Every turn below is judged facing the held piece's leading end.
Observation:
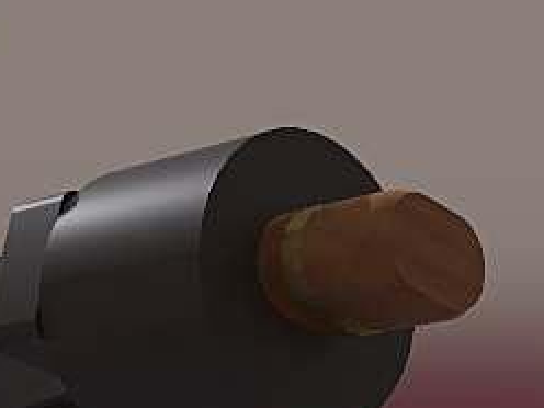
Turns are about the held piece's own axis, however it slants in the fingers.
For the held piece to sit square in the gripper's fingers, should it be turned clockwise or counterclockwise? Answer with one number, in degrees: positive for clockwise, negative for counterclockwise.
-2.0
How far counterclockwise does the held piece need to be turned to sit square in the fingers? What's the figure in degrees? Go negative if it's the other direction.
2.0
